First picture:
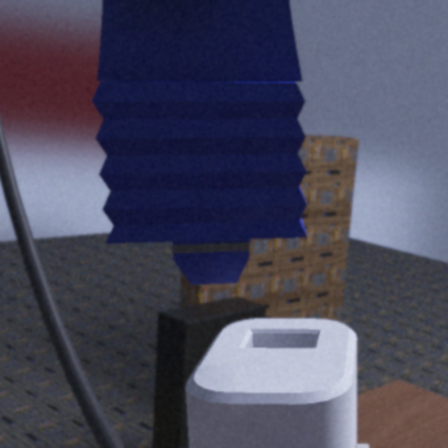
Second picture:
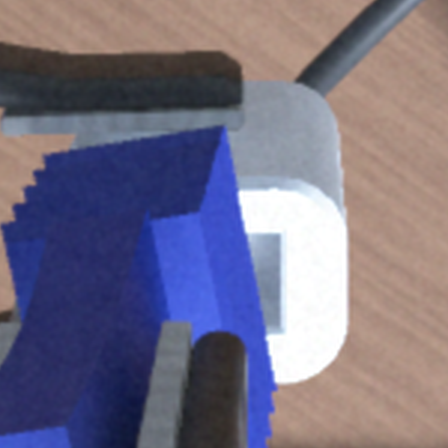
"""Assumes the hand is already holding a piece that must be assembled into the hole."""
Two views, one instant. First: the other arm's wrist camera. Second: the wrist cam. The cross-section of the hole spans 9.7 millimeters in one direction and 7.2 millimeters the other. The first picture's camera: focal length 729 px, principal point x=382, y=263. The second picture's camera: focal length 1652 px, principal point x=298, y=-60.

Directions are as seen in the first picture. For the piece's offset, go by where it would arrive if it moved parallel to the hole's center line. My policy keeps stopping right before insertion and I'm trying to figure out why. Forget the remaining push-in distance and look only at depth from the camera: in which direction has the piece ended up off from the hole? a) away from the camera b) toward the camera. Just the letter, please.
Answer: b
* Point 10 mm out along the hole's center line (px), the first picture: x=279, y=271

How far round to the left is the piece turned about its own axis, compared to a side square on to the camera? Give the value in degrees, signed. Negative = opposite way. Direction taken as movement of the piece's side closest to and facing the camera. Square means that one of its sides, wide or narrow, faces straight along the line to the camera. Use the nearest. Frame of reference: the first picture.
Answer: +3

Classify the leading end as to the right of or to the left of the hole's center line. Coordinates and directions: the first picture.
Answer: Left

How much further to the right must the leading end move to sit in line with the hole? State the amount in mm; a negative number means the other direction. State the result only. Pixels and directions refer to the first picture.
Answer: +8.8
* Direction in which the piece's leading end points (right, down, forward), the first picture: [-0.01, 0.96, 0.28]
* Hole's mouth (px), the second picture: x=243, y=282

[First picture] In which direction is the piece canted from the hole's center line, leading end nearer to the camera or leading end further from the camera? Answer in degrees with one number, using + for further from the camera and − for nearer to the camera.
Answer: +2

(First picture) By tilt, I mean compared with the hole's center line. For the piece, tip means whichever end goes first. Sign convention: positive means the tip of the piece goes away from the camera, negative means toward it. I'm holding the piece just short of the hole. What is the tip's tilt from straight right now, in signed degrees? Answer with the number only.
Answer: 2
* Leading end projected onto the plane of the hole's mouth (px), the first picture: x=218, y=352
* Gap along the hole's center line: 10.4 mm
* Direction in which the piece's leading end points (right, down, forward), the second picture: [0.04, -0.18, 0.98]
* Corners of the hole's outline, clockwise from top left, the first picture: x=252, y=329, x=317, y=330, x=312, y=347, x=243, y=346
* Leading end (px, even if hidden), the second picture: x=171, y=242
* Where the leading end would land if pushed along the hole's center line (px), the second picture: x=179, y=203
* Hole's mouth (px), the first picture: x=281, y=338
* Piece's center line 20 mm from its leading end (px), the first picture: x=206, y=127
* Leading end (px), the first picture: x=214, y=279
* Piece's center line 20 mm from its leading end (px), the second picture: x=141, y=336

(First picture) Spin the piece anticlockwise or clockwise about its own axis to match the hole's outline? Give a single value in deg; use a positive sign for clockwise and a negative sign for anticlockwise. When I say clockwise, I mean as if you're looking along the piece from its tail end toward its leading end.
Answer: +10

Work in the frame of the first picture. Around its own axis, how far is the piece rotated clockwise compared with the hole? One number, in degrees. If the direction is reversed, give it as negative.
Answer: -10
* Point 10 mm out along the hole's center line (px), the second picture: x=239, y=324

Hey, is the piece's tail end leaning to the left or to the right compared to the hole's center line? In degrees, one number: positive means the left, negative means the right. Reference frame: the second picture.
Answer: +2

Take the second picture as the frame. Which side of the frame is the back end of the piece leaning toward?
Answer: Left
